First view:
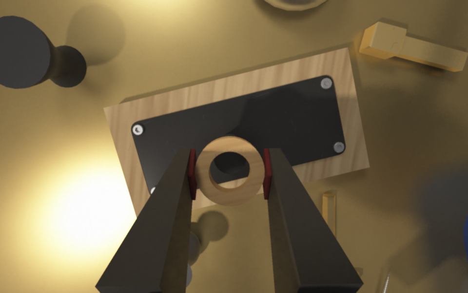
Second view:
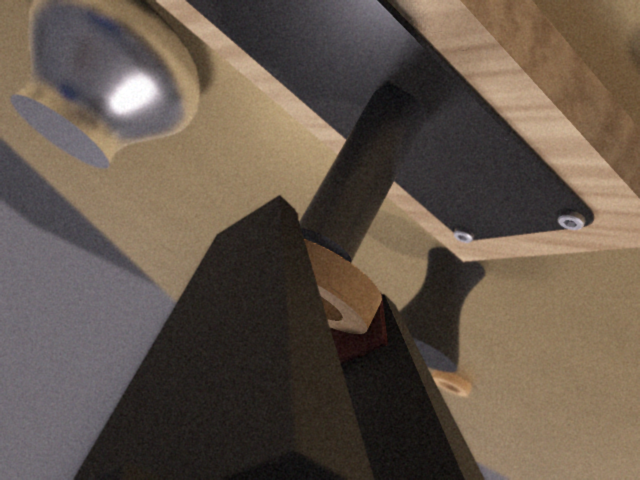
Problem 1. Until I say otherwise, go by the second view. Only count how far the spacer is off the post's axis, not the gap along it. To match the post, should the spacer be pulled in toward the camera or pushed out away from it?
Pushed out

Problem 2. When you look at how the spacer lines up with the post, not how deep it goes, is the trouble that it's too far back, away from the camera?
No

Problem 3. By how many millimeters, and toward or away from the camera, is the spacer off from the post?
3.3 mm toward the camera.

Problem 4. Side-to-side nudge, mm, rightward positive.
-2.6 mm

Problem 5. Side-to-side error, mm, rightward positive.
2.6 mm

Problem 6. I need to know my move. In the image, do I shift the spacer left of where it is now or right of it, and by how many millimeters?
Left of it, 2.6 mm
